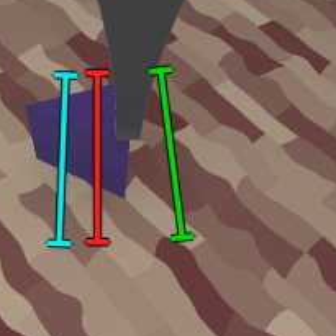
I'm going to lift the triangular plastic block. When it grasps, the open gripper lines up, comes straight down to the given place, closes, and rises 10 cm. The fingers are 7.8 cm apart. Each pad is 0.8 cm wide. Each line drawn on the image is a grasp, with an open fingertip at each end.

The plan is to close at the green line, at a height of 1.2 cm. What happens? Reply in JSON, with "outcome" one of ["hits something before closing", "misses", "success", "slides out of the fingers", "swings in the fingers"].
{"outcome": "misses"}
